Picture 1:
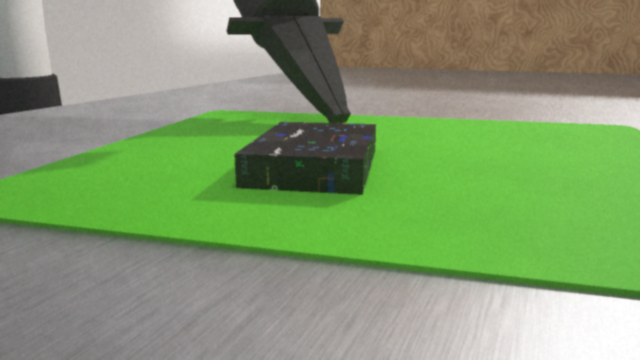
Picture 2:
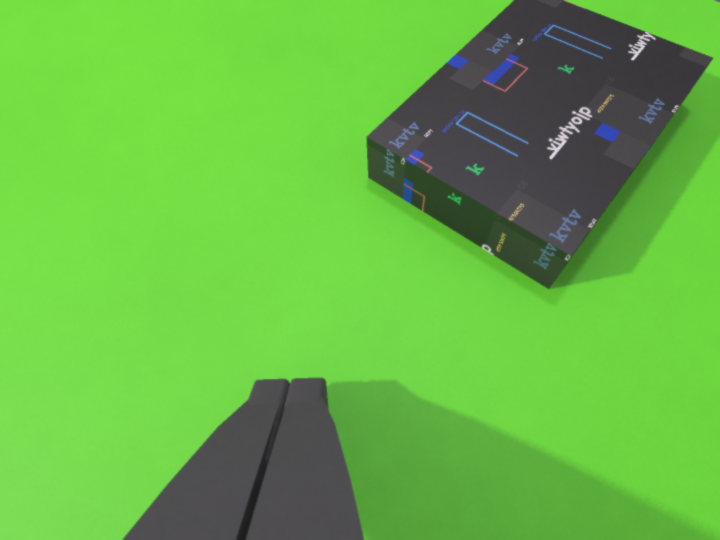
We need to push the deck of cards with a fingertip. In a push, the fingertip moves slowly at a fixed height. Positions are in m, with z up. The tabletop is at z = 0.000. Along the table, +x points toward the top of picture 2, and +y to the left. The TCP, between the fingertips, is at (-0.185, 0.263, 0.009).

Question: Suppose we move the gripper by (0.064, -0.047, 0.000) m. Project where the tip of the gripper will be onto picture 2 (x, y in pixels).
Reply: (465, 177)

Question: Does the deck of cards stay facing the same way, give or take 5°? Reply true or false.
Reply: true

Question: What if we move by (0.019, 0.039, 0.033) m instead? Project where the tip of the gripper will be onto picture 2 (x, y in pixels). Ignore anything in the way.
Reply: (71, 263)

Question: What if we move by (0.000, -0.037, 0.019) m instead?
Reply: (463, 371)
